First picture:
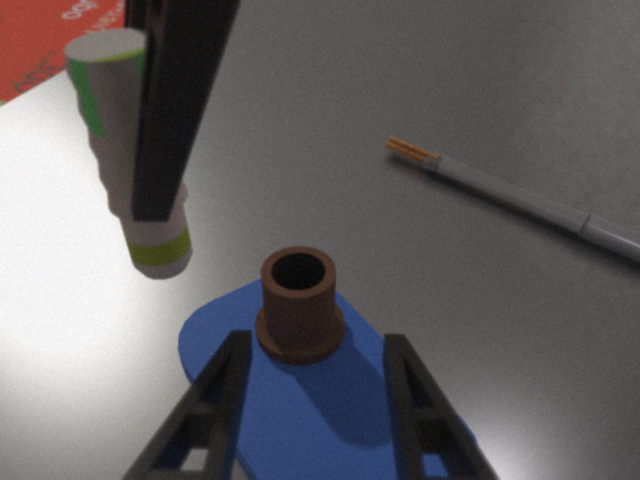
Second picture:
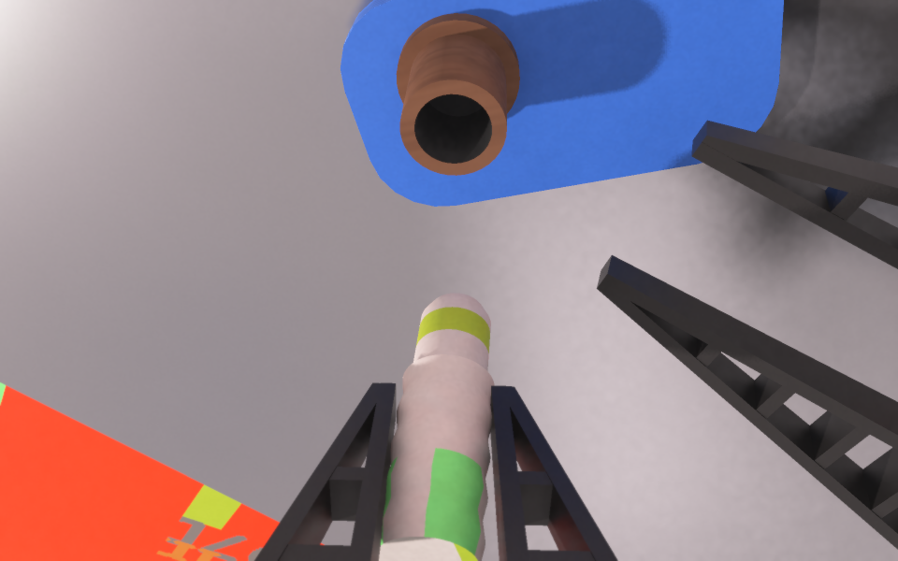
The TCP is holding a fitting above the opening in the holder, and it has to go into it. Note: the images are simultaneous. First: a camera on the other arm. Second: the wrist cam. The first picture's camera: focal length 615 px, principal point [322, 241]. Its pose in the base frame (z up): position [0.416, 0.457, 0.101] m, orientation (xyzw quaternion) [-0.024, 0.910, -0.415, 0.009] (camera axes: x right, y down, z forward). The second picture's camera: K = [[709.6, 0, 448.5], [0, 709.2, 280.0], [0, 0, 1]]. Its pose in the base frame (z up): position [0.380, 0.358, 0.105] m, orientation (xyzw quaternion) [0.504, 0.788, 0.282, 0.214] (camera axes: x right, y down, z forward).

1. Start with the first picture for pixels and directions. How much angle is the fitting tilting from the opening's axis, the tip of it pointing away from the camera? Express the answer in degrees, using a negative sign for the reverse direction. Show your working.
Tip at [164, 264]
30 mm back along its center line: [122, 96]
If it were straight, that would be at [127, 99]
The difference has a component of 3.9 px away from the camera
At about 3.54 px/mm, that's 3.9 / 3.54 = 1.1 mm
Its tail end leans asin(1.1 / 30) = 2° that way, so its tip points toward the camera
So: -2

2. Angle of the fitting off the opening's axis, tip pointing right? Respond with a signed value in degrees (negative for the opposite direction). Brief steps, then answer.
Tip at [164, 264]
30 mm back along its center line: [122, 96]
If it were straight, that would be at [127, 99]
The difference has a component of 5.6 px left
At about 7.71 px/mm, that's 5.6 / 7.71 = 0.7 mm
Its tail end leans asin(0.7 / 30) = 1° that way, so its tip points right
So: 1

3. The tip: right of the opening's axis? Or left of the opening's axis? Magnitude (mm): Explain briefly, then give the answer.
Tip at [164, 264], opening at [298, 270]
Gap along the axis ≈ 10.5 mm
Pushed straight in, it lands at [174, 307]
Its miss has a component of 127.4 px left
Scale that way ≈ 5.55 px/mm
Offset = 127.4 / 5.55 = 23.0 mm
So: left, 23.0 mm

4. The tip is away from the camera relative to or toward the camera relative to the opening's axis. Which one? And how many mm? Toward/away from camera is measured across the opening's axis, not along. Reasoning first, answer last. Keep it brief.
The first picture: tip at [164, 264], opening at [298, 270]
The second picture: tip at [457, 313], opening at [453, 130]
Let g be the gap along the axis, d the offset away from the first picture's camera, and s the offset to the right in the first picture
s ≈ -23.0 mm
In the first picture it looks 1.9 mm out along the axis: 0.72 g + 0.68 d + 0.09 s = 1.9
In the second picture it looks 3.1 mm across the axis (right is positive): -1.0 d + 0.09 s = 3.1
Solving: g = 10.4 mm, d = -5.2 mm
So: toward, 5.2 mm

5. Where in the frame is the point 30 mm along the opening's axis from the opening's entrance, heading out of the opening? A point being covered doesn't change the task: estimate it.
[294, 131]

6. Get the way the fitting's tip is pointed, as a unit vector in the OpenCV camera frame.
[0.03, 0.78, 0.63]

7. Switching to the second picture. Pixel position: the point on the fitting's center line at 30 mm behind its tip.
[434, 501]

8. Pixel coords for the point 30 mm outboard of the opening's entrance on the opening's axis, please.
[438, 279]

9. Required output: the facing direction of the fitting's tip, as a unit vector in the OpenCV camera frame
[0.09, -0.67, 0.73]

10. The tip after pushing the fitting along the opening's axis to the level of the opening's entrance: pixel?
[460, 265]

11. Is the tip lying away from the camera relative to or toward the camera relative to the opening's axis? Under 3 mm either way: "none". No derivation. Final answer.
away

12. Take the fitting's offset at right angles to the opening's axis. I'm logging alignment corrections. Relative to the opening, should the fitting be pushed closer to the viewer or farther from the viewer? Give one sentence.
It should be pushed closer to the viewer.

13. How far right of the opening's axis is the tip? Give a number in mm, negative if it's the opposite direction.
2.4

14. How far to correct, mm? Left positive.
2.4 mm
